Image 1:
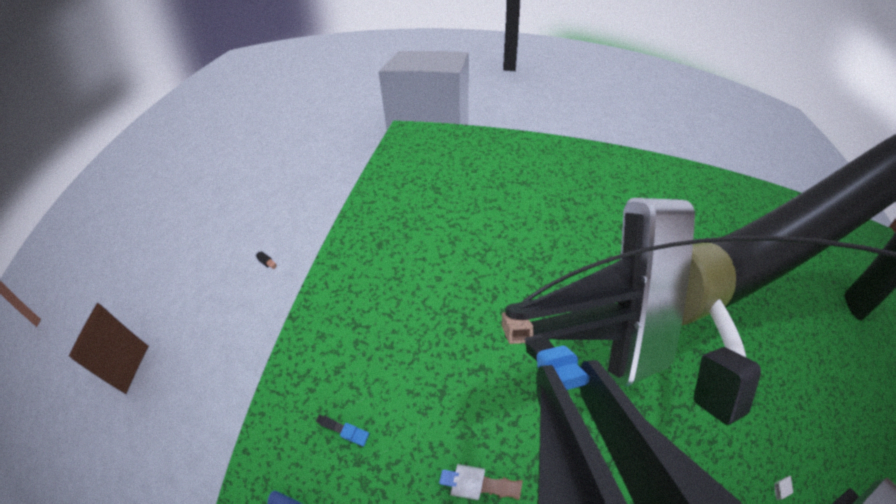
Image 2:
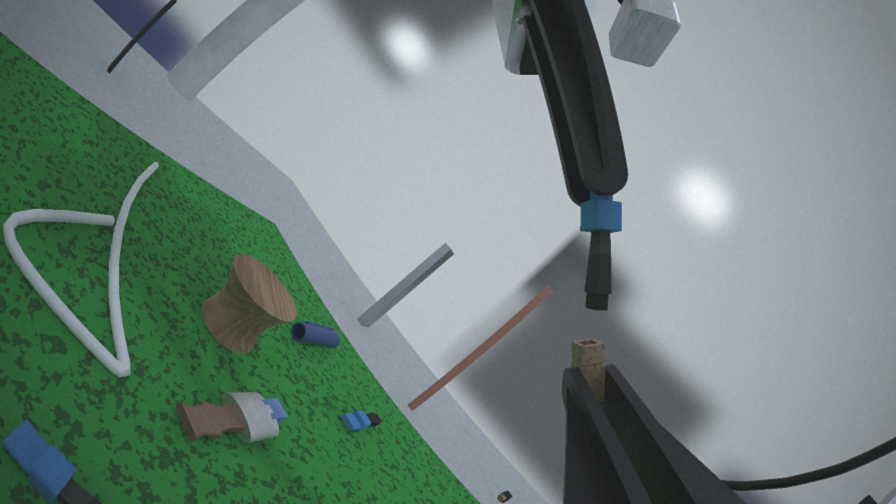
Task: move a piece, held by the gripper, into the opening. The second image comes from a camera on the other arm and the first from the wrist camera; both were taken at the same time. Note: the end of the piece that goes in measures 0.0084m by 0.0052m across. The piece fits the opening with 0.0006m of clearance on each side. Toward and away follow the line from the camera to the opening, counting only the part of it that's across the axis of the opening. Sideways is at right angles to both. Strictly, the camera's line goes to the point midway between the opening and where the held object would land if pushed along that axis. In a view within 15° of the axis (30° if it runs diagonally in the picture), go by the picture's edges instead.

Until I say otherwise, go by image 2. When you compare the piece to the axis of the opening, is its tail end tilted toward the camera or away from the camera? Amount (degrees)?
Toward, 0.7°

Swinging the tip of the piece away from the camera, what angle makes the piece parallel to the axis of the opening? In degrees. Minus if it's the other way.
-0.7

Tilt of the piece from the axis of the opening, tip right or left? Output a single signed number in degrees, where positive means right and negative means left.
-7.0

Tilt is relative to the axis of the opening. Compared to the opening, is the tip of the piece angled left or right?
Left.

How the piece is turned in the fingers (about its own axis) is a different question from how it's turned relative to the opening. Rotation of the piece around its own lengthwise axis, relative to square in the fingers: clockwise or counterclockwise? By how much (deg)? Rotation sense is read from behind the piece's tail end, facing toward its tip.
Counterclockwise, 6.9°
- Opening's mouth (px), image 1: (521, 335)
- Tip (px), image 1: (532, 340)
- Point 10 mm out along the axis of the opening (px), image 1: (525, 343)
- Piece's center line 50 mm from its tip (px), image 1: (572, 381)
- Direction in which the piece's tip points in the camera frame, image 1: [-0.08, -0.08, 0.99]
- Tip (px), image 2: (596, 309)
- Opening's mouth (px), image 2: (588, 342)
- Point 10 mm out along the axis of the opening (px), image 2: (587, 316)
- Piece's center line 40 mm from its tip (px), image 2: (601, 202)
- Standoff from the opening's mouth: 12.5 mm
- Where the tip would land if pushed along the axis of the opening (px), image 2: (596, 342)
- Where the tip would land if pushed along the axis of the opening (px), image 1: (526, 330)

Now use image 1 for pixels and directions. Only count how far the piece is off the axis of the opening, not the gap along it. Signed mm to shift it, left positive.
3.8 mm

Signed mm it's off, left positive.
-3.8 mm
